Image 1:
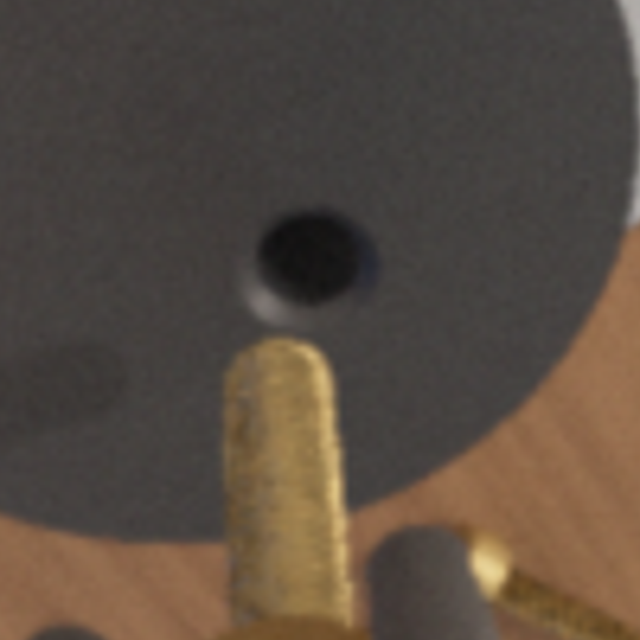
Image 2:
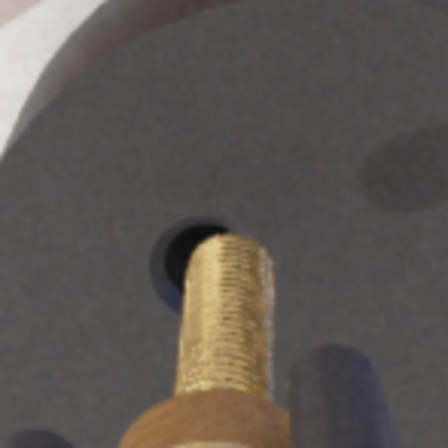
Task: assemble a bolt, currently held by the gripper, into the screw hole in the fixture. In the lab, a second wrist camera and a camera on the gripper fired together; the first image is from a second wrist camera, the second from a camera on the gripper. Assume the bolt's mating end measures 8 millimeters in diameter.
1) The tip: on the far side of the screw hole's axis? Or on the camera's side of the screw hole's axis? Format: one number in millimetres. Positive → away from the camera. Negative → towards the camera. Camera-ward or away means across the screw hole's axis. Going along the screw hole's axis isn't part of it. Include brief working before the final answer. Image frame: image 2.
Image 2: tip at (231, 271), screw hole at (206, 268)
Image 1: tip at (278, 381), screw hole at (308, 270)
Let g be the gap along the axis, d the offset away from image 2's camera, and s the offset to the right in image 2
s ≈ 2.3 mm
In image 2 it looks 0.0 mm out along the axis: 0.42 g + 0.91 d - 0.02 s = 0.0
In image 1 it looks 8.2 mm out along the axis: 0.5 g - 0.86 d - 0.13 s = 8.2
Solving: g = 9.5 mm, d = -4.3 mm
Answer: -4.3

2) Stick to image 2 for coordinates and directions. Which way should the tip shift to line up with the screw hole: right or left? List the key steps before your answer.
Tip at (231, 271), screw hole at (206, 268)
Gap along the axis ≈ 9.6 mm
Pushed straight in, it lands at (233, 230)
Its miss has a component of 23.9 px right
Scale that way ≈ 10.2 px/mm
Offset = 23.9 / 10.2 = 2.3 mm
Answer: Left
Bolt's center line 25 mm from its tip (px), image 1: (288, 593)
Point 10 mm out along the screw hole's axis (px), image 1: (313, 337)
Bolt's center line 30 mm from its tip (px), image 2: (220, 439)
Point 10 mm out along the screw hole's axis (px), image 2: (202, 313)
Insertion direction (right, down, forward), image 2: [0.03, -0.46, 0.89]
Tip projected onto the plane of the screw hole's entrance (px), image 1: (275, 316)

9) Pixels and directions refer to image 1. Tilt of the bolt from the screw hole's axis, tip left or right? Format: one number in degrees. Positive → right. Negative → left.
0
